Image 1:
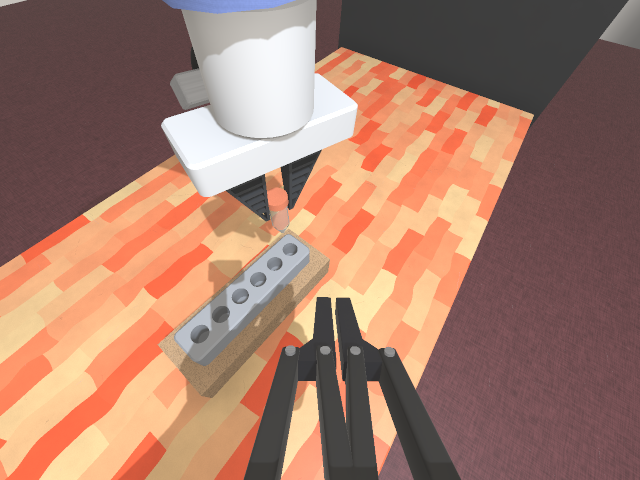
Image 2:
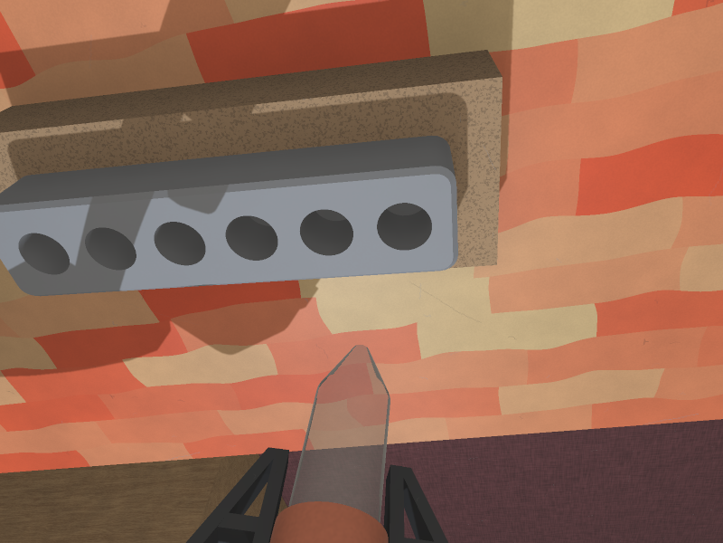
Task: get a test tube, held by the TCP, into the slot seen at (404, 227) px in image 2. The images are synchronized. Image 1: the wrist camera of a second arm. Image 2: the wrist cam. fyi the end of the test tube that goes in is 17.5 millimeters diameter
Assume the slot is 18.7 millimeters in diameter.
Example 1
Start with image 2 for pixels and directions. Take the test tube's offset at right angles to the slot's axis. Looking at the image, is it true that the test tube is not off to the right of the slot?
Yes

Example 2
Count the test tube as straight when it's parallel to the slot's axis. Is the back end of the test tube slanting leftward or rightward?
It slants leftward.

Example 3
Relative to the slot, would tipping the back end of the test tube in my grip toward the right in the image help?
Yes

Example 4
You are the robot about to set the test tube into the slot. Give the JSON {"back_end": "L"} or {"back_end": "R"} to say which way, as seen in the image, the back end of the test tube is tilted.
{"back_end": "L"}

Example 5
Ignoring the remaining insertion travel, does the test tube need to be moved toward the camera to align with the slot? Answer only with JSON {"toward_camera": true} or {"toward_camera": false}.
{"toward_camera": true}
